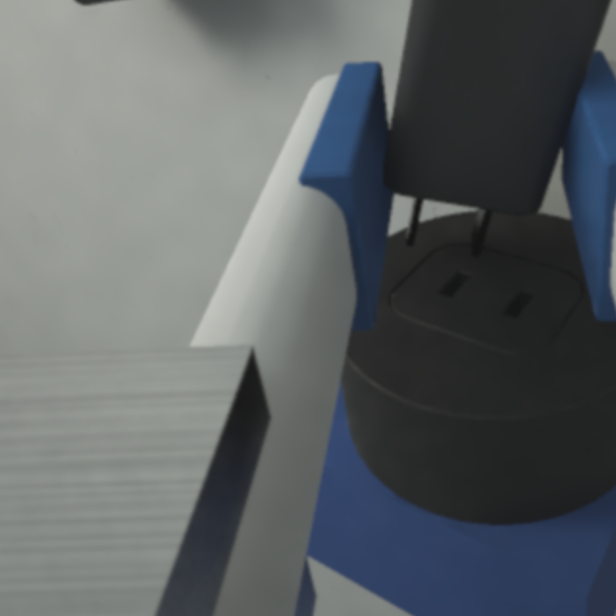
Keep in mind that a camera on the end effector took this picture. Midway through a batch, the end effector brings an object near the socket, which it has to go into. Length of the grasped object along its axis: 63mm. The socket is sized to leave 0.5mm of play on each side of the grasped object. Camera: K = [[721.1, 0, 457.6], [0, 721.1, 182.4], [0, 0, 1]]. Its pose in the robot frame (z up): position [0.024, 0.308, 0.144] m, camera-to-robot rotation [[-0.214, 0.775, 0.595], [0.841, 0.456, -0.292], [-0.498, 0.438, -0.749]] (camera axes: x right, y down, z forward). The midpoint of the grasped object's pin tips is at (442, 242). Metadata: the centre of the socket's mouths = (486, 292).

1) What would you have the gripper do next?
Tilt the object's rear end 14° left and 7° to the far side, pivoting on its tip. Roll it 30° clockwise, as seen from its rear end. Shift the object 7.6 mm right and 13.7 mm to the near side. Then guide it straight in.
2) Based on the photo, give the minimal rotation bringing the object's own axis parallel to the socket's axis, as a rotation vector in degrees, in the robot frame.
[0, 1, 16]
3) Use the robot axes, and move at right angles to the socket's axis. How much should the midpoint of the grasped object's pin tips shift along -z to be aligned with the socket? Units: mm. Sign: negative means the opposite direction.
-7.8
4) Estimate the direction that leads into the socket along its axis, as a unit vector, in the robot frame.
[0.95, 0.30, 0.00]
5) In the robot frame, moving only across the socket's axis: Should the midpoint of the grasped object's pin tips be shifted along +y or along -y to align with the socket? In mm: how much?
13.0 mm +y
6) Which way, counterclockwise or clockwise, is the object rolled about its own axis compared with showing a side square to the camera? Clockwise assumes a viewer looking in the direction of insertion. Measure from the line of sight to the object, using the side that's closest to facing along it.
counterclockwise
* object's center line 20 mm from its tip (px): (463, 157)
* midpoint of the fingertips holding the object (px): (475, 124)
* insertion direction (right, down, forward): [0.05, 0.88, 0.48]
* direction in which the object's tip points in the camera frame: [-0.20, 0.80, 0.57]
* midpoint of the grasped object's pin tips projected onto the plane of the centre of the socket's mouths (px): (443, 251)
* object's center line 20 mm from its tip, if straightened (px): (436, 149)
